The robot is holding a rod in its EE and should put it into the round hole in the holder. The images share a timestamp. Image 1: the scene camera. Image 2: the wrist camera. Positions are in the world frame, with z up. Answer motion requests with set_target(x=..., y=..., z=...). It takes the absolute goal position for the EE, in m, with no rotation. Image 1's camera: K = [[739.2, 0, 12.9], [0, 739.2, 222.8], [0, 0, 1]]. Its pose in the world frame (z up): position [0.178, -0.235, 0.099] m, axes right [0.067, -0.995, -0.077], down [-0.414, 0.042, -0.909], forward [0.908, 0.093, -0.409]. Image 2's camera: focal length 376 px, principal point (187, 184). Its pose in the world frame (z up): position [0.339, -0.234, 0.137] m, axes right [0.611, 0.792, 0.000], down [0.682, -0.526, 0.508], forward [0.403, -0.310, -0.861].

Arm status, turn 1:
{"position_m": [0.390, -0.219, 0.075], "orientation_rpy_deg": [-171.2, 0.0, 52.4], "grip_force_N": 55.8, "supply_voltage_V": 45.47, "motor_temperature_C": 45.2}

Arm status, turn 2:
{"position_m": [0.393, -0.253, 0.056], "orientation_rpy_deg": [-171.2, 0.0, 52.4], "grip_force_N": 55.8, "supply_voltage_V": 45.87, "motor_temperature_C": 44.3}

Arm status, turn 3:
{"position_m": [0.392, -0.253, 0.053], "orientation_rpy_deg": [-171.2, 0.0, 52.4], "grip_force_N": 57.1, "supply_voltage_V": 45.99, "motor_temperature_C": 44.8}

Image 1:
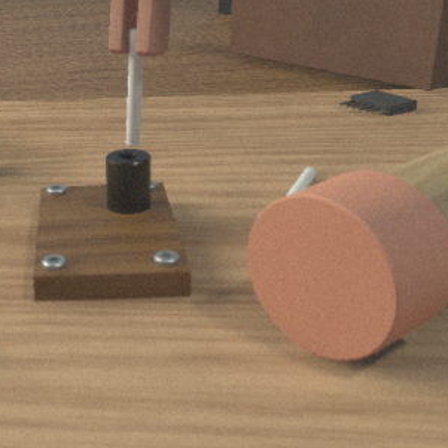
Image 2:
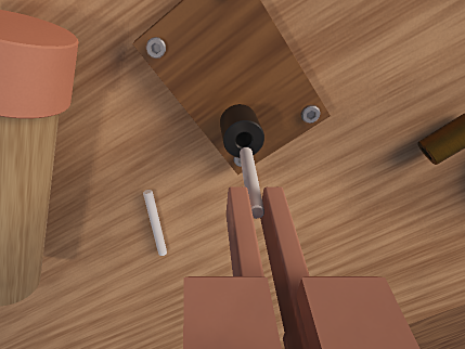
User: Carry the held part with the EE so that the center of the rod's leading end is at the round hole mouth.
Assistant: set_target(x=0.389, y=-0.251, z=0.051)
